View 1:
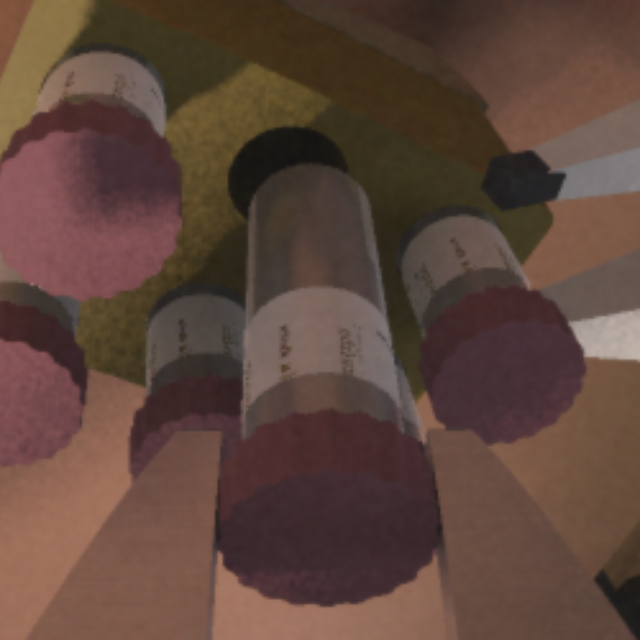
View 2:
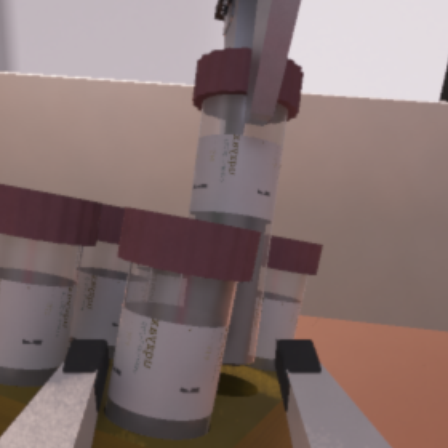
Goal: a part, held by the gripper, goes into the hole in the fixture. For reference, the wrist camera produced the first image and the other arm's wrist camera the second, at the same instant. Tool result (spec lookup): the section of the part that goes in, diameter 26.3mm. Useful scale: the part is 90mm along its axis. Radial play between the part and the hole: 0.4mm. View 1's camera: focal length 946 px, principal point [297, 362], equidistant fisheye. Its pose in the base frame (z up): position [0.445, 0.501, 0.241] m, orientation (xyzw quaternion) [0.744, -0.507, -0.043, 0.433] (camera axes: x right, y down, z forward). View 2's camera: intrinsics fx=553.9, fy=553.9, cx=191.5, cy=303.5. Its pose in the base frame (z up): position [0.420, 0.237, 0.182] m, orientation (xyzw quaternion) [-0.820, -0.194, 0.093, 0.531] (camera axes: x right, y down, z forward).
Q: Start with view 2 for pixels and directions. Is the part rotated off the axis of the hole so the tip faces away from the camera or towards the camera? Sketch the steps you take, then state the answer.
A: If it were straight, the part would be seen about 77° from end-on
It's seen about 81° from end-on
Its tail end leans 81 - 77 = 4° away from the camera, so its tip points towards the camera
=> Towards

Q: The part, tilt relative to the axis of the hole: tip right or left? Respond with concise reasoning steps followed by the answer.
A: Tip at [212, 358]
50 mm back along its center line: [233, 199]
If it were straight, that would be at [243, 200]
The difference has a component of 10.1 px left
At about 3.26 px/mm, that's 10.1 / 3.26 = 3.1 mm
Its tail end leans asin(3.1 / 50) = 4° that way, so its tip points right
=> Right

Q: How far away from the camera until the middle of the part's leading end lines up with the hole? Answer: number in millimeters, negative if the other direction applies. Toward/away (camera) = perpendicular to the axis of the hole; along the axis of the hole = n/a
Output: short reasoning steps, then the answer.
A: View 2: tip at [212, 358], hole at [217, 382]
View 1: tip at [309, 214], hole at [288, 181]
Let g be the gap along the axis, d the offset away from view 2's camera, and s the offset to the right in view 2
s ≈ -3.1 mm
In view 2 it looks 7.1 mm out along the axis: 0.96 g + 0.27 d = 7.1
In view 1 it looks 2.9 mm across the axis (right is positive): -0.92 d + 0.38 s = 2.9
Solving: g = 8.6 mm, d = -4.4 mm
=> 4.4

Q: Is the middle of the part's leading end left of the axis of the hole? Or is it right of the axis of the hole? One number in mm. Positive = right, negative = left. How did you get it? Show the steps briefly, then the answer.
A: Tip at [212, 358], hole at [217, 382]
Gap along the axis ≈ 8.6 mm
Pushed straight in, it lands at [207, 383]
Its miss has a component of 9.5 px left
Scale that way ≈ 3.11 px/mm
Offset = 9.5 / 3.11 = 3.1 mm
=> -3.1
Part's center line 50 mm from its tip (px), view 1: [318, 365]
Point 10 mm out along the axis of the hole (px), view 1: [293, 202]
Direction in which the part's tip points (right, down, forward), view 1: [-0.02, -0.66, 0.75]
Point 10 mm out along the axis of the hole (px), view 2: [223, 352]
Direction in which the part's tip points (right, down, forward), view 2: [-0.13, 0.99, 0.06]
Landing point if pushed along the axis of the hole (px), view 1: [305, 195]
